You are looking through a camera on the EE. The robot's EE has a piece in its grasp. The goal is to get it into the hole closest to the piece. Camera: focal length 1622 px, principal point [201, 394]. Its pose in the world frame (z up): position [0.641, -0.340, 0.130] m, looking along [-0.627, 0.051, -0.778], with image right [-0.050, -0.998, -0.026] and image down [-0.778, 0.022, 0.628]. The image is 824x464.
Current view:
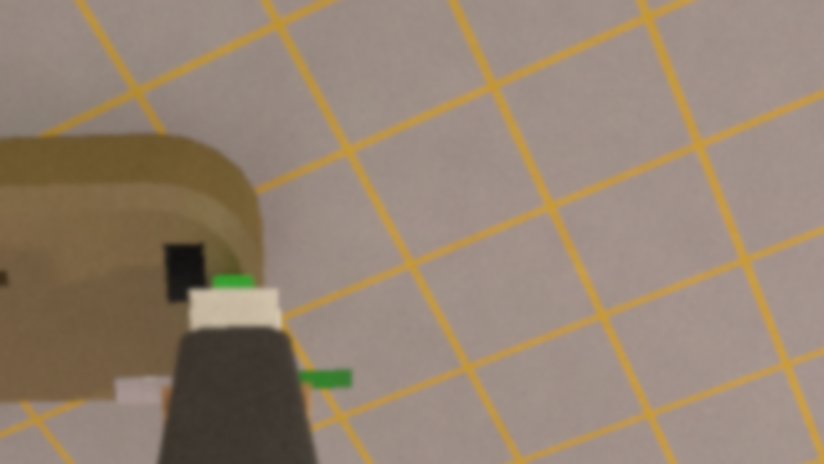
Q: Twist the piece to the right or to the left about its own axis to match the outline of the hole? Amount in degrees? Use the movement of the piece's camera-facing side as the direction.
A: 1.3 degrees left
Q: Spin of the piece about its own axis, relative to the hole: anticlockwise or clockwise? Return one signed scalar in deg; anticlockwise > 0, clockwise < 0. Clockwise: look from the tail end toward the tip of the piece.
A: -1.3
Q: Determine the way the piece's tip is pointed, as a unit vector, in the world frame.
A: [-0.07, 0.02, -1.00]
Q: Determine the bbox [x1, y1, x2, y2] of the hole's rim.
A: [162, 242, 208, 303]
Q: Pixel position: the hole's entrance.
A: [185, 273]
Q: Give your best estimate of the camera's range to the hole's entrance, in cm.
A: 14.5 cm
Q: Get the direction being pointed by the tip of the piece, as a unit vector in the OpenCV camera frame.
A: [0.01, -0.58, 0.82]
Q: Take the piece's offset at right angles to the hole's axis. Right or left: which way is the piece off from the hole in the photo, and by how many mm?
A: Right, 4.4 mm
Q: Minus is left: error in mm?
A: 4.4 mm
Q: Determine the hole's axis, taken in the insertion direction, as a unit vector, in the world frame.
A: [0.00, 0.00, -1.00]
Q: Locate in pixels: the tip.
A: [234, 299]
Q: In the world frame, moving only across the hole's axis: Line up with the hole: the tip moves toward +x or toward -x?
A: +x
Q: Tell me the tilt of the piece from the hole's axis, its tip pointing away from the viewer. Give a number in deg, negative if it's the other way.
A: 3.8
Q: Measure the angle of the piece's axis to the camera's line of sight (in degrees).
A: 31.8
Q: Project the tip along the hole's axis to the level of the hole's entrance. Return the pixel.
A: [234, 295]
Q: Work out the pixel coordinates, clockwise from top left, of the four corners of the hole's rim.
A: [162, 243], [204, 242], [208, 302], [167, 303]
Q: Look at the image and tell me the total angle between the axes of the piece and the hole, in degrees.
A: 3.9
